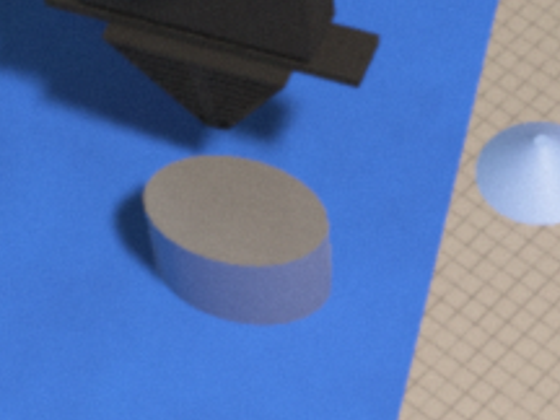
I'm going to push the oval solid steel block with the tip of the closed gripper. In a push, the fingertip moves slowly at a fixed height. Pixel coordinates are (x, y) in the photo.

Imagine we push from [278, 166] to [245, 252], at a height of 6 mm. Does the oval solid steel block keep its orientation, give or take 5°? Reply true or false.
true
